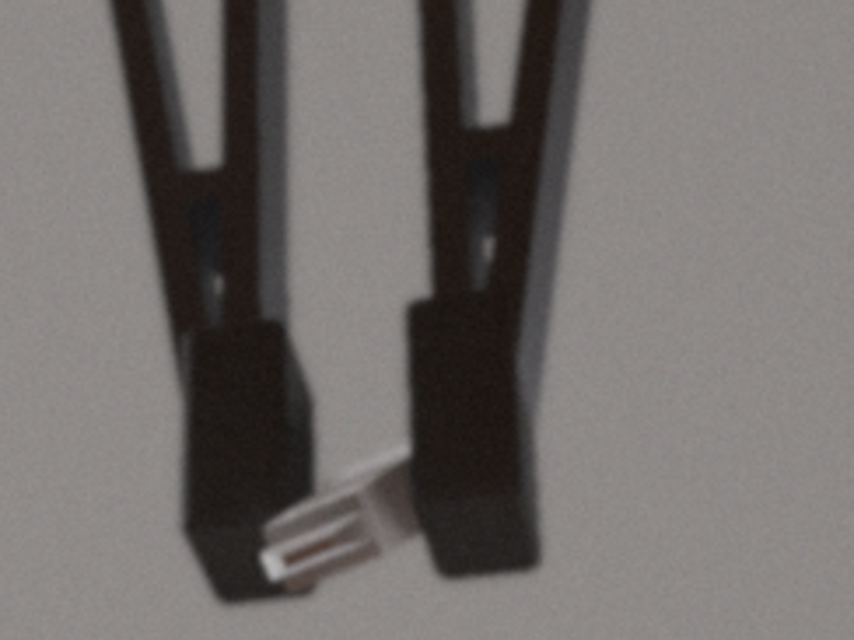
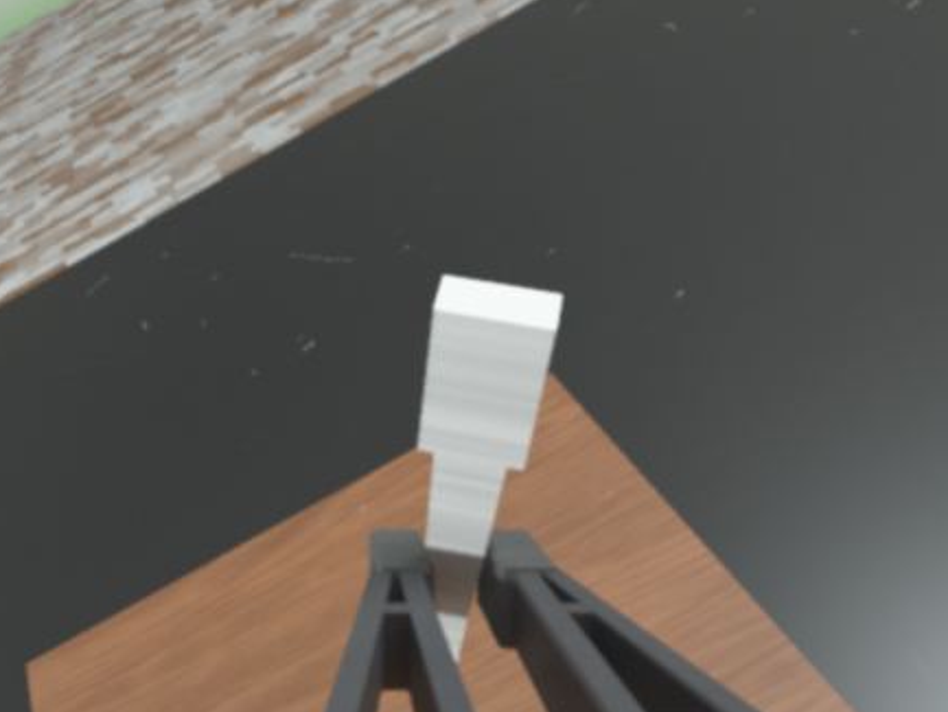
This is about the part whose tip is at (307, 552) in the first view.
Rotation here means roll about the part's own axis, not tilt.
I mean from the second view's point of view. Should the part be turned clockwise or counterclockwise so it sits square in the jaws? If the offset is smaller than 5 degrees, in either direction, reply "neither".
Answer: counterclockwise
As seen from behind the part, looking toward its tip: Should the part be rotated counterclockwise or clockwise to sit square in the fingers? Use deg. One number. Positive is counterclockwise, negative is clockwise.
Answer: 16
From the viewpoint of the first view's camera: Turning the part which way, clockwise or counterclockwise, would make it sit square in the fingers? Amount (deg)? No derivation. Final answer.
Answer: clockwise, 16 degrees
